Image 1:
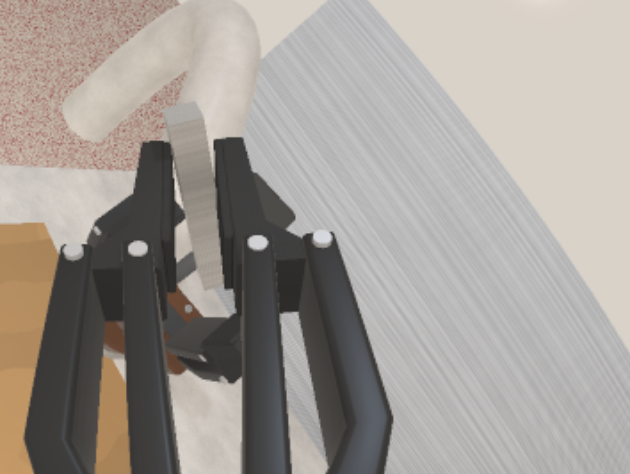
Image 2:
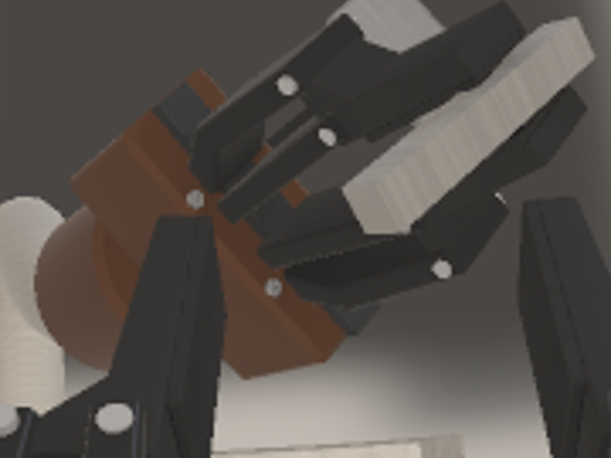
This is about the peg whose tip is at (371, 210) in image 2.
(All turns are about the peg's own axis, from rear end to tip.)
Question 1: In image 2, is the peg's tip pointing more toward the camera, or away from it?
toward
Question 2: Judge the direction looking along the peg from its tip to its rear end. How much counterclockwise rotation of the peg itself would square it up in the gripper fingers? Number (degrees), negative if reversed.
11
